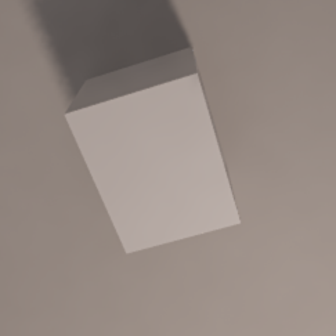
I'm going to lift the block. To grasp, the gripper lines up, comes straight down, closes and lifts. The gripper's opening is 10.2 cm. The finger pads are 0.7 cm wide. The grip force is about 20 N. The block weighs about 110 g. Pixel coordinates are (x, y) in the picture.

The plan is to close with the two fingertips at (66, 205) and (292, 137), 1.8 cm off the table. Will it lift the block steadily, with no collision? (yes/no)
yes
